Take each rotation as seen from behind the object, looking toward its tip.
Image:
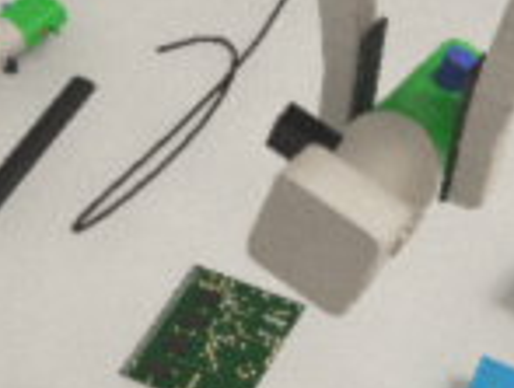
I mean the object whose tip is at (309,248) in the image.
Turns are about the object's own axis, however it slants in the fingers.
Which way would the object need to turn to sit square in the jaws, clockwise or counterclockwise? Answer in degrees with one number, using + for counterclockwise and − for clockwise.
-15
